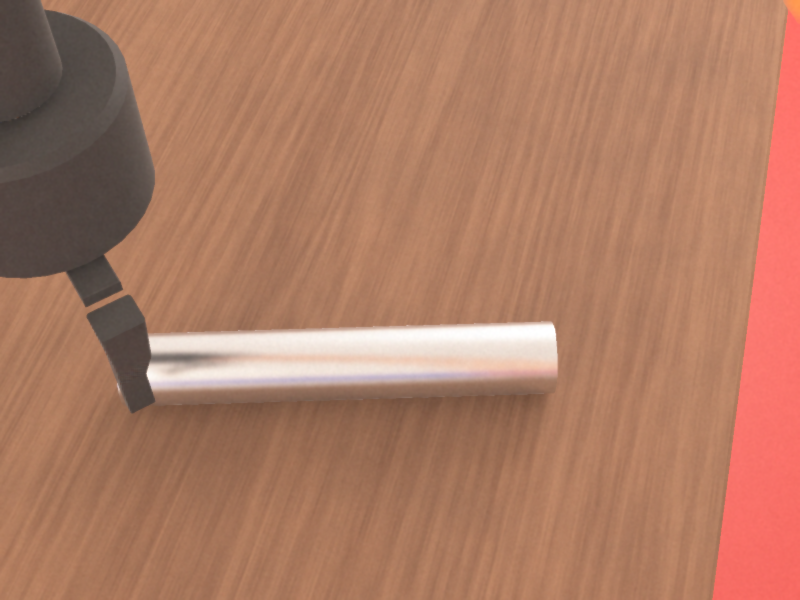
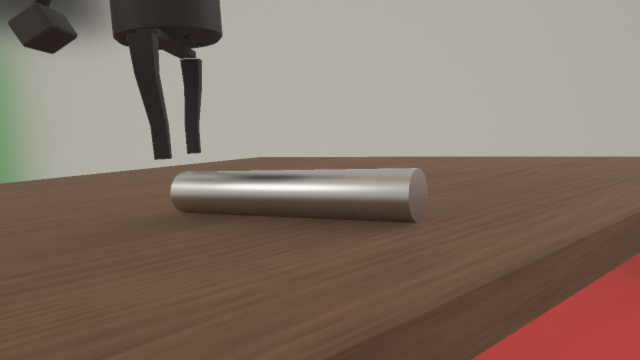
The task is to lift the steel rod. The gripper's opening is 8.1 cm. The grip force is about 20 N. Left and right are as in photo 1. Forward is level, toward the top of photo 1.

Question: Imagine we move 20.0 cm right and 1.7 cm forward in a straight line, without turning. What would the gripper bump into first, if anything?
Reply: Nothing
